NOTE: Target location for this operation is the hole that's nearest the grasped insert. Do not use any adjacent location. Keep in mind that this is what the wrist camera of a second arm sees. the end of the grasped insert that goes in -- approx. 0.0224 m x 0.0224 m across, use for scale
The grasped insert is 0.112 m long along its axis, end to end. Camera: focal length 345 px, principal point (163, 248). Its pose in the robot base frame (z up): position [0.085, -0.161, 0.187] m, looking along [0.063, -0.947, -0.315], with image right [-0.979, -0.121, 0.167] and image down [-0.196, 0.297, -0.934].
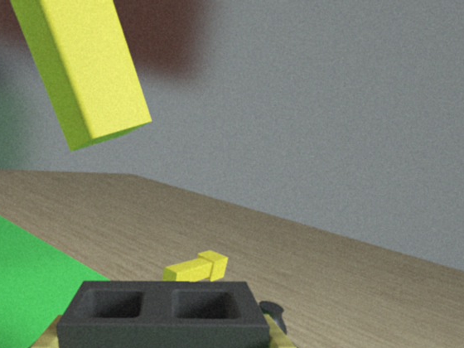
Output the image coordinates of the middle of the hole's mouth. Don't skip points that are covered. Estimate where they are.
(111, 301)
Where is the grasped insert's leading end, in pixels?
(109, 136)
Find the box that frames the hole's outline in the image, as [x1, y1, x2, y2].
[73, 289, 143, 317]
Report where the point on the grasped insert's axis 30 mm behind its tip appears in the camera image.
(74, 39)
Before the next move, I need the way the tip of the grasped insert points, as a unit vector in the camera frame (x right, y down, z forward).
[0.32, 0.91, 0.26]
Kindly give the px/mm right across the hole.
2.5
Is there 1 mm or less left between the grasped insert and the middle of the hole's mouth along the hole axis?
No
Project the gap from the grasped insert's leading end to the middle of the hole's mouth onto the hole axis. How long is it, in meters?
0.0630 m
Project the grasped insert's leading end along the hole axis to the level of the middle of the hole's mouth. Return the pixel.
(118, 308)
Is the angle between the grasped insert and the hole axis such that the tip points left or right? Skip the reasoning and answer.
Right
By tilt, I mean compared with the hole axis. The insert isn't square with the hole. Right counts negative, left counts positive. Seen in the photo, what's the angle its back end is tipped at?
18°
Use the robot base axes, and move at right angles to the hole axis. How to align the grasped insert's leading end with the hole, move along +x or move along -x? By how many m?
+x, 0.0040 m
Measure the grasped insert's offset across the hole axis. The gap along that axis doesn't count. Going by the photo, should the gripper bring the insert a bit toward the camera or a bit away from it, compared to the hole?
A bit away from the camera, 6.1 mm.
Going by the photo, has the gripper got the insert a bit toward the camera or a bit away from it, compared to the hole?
A bit toward the camera, 6.1 mm.
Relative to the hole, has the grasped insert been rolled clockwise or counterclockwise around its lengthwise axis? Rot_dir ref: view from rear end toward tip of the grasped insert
Counterclockwise
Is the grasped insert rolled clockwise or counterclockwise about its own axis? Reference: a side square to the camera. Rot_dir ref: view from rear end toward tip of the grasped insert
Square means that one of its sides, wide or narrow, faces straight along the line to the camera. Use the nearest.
Counterclockwise
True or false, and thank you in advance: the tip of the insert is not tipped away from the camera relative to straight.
True
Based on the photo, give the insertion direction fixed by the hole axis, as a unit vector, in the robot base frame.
[-0.17, -0.01, -0.99]
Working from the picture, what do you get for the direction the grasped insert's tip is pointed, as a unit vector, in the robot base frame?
[-0.47, -0.02, -0.88]
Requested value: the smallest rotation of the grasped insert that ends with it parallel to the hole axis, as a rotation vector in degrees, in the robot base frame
[0, -19, 0]
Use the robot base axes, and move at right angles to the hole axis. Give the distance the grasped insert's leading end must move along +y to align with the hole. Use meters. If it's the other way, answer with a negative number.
-0.0052
